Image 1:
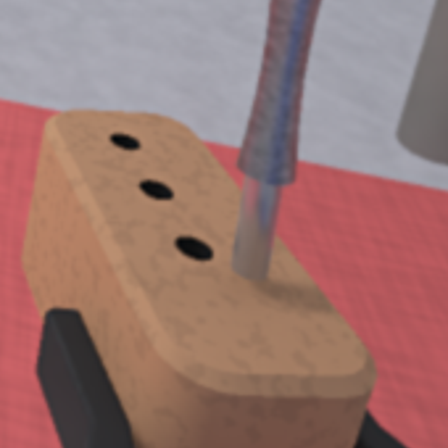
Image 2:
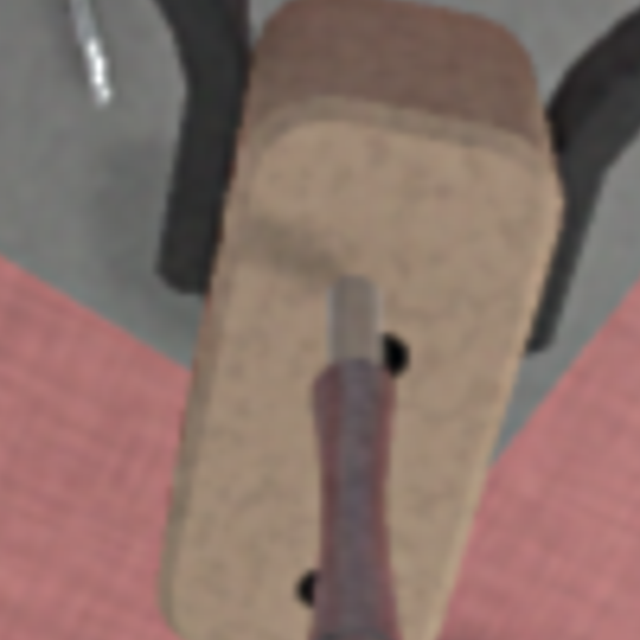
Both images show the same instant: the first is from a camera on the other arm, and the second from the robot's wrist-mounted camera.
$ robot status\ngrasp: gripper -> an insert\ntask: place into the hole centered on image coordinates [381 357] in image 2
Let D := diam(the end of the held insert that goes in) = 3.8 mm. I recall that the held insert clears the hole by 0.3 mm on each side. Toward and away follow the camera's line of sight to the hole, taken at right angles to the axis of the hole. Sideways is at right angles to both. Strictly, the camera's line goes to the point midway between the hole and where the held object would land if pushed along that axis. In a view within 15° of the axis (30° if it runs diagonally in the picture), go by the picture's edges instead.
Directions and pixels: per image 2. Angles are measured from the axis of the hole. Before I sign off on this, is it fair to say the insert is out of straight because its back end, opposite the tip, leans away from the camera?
Yes
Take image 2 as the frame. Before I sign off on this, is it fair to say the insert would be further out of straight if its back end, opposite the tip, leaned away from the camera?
Yes
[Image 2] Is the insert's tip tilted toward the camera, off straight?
Yes.
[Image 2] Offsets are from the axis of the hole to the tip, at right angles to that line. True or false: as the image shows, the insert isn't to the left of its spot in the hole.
False
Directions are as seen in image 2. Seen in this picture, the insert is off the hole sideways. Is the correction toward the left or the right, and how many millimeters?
Toward the right, 2.0 mm
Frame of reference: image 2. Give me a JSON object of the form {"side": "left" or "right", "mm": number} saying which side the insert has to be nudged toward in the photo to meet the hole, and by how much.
{"side": "right", "mm": 2.0}
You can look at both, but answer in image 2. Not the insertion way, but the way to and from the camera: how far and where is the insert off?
6.1 mm too close to the camera
